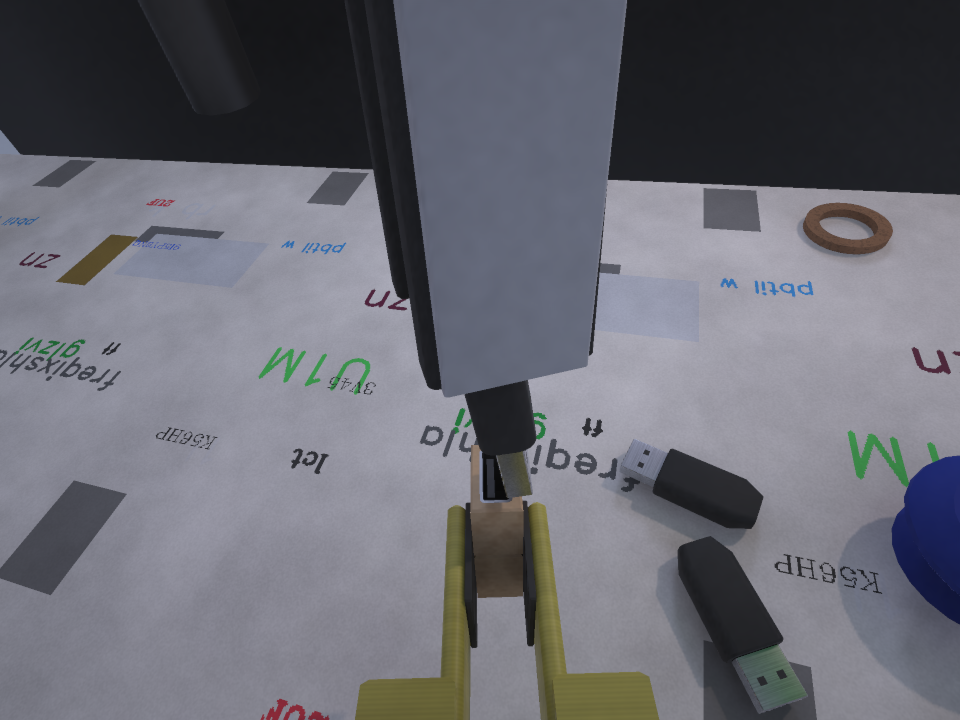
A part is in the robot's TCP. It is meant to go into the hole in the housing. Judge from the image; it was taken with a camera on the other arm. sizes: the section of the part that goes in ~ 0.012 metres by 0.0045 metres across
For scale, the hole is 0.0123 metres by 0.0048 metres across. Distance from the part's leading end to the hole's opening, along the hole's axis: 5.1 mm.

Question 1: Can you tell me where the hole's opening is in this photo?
(495, 474)
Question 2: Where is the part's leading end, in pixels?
(517, 470)
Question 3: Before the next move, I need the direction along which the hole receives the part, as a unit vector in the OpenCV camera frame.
[0.05, 0.82, 0.58]
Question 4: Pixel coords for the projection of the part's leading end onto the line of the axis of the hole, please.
(494, 455)
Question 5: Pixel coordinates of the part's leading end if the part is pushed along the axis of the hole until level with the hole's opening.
(517, 489)
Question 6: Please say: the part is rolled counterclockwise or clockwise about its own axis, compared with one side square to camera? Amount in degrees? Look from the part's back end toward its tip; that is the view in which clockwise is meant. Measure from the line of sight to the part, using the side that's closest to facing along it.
clockwise, 6 degrees
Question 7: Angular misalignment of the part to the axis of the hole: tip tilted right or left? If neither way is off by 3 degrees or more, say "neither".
right
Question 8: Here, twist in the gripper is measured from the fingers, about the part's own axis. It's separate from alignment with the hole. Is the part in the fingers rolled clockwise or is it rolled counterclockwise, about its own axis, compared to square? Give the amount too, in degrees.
clockwise, 15 degrees
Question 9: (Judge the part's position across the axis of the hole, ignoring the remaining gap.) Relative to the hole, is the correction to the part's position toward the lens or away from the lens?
Away from the lens
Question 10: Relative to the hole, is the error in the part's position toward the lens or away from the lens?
Toward the lens
